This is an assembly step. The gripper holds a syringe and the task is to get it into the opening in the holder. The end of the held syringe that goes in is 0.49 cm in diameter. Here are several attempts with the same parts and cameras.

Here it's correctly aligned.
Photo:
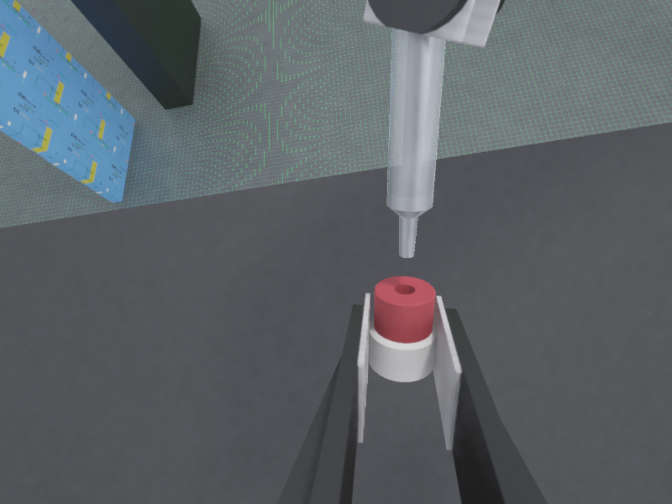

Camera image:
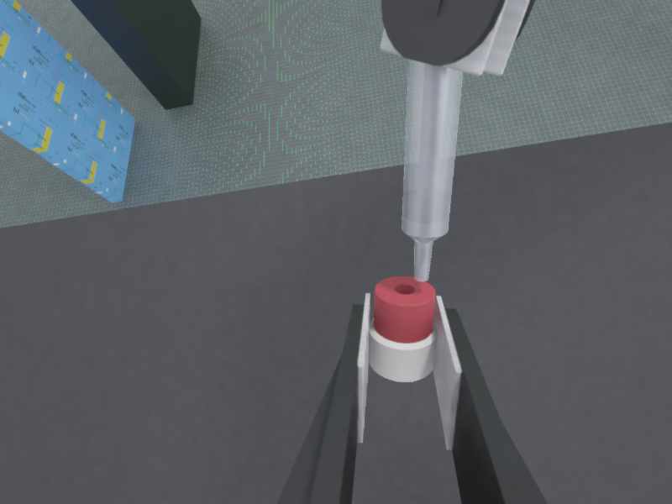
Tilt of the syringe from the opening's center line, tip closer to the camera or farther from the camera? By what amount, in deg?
Farther, 1 degree
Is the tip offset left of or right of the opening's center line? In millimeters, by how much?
Right, 4 mm
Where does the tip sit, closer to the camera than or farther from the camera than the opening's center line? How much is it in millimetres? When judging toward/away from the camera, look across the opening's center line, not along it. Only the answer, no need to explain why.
Closer, 2 mm
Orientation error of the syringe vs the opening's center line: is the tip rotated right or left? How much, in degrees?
0 degrees
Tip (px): [421, 278]

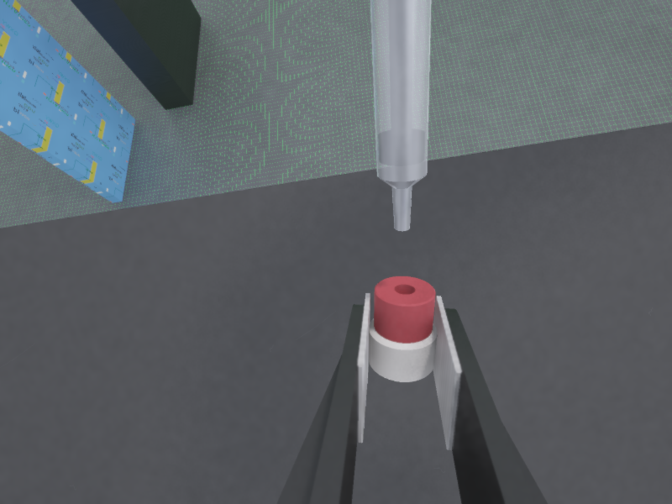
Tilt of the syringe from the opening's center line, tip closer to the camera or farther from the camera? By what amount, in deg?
Farther, 6 degrees
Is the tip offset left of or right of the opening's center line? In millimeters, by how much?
Left, 2 mm
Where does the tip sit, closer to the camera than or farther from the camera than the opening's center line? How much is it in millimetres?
Closer, 4 mm
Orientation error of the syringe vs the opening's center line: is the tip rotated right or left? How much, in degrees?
Right, 3 degrees
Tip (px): [402, 227]

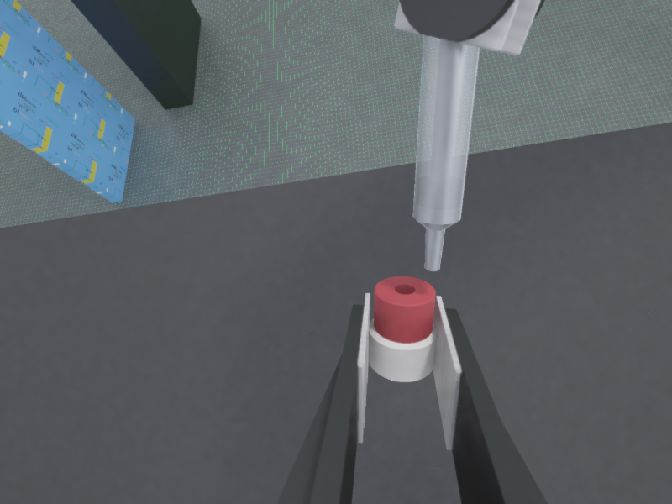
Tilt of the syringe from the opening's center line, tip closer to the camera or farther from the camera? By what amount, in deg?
0 degrees
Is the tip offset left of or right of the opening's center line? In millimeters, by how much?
Right, 7 mm
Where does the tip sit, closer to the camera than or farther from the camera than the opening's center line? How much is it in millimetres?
Closer, 3 mm
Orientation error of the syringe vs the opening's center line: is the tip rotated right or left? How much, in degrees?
0 degrees
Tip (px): [432, 268]

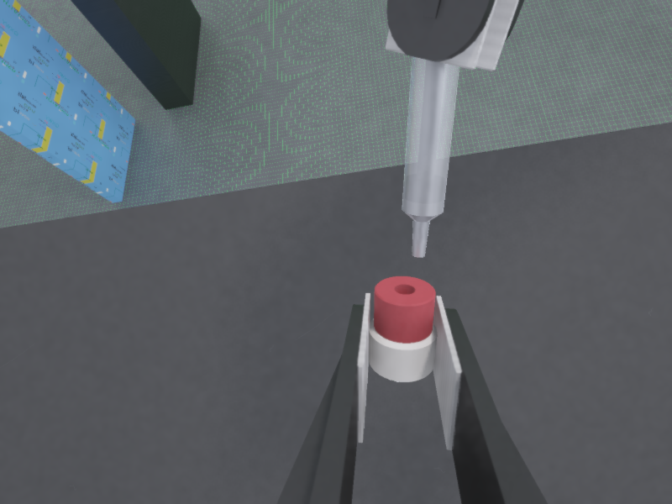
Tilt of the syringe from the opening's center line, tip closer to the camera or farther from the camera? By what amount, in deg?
Farther, 1 degree
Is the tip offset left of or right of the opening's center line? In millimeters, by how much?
Right, 3 mm
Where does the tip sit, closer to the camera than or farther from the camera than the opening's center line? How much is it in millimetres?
Farther, 11 mm
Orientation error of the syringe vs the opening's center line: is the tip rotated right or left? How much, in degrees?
Left, 1 degree
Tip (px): [418, 254]

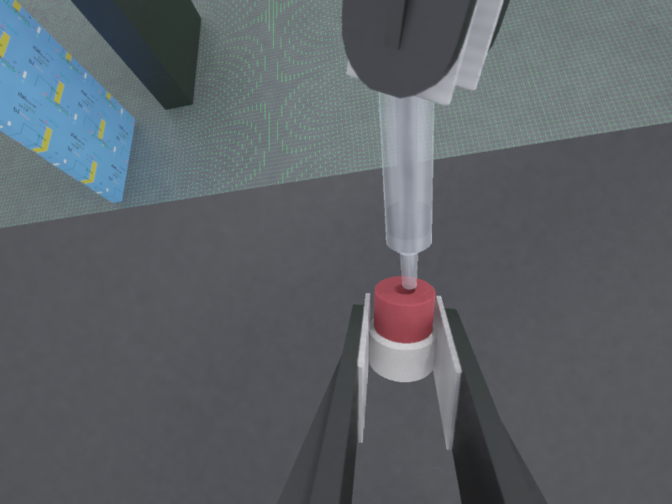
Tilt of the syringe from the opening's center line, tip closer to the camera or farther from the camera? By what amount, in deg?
Farther, 9 degrees
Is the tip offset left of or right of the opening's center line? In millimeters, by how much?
Right, 1 mm
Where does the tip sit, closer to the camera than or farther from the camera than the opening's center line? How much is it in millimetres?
Closer, 1 mm
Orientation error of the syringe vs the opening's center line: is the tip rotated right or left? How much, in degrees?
Right, 4 degrees
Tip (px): [409, 285]

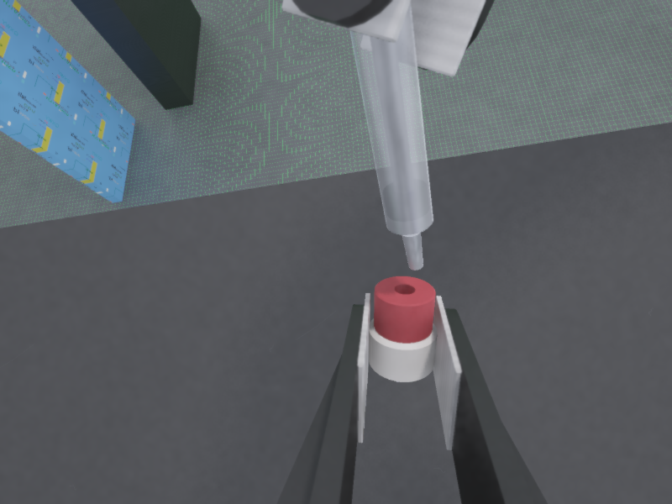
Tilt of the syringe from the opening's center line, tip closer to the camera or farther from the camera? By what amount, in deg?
Farther, 14 degrees
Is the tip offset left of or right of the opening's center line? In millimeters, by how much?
Right, 3 mm
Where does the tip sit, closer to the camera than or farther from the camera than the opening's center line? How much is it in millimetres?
Closer, 1 mm
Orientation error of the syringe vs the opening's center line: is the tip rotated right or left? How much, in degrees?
Right, 10 degrees
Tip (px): [416, 265]

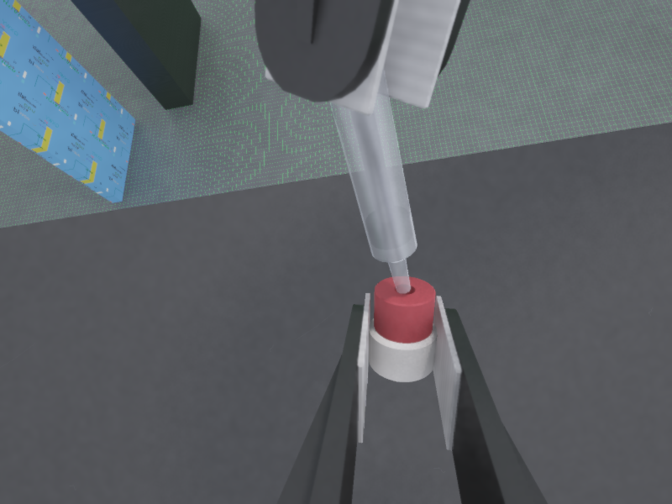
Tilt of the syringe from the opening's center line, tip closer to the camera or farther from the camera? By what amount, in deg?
Farther, 14 degrees
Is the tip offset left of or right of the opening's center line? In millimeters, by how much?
0 mm
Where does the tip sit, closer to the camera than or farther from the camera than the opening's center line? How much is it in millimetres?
Closer, 3 mm
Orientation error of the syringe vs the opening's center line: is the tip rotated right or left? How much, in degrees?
Right, 12 degrees
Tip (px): [403, 288]
